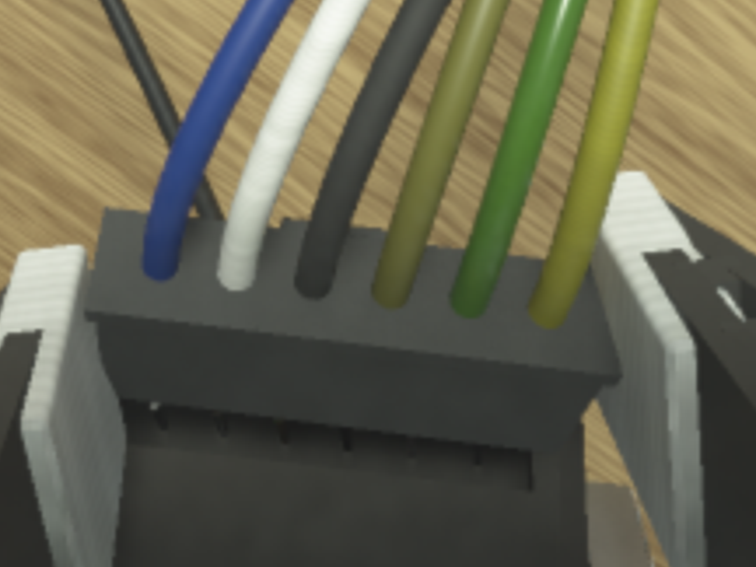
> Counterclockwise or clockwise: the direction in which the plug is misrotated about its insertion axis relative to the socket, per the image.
counterclockwise

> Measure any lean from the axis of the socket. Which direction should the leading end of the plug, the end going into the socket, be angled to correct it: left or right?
right

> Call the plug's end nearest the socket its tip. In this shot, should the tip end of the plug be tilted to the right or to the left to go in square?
It should be tilted to the right.

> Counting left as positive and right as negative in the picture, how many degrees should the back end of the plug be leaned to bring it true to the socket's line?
10°

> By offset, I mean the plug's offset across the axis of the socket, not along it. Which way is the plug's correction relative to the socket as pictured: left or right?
Left

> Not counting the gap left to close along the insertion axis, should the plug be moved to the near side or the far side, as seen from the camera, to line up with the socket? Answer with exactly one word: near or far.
near

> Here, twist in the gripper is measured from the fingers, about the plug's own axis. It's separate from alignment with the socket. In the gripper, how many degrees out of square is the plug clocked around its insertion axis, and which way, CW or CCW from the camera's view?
11° CW
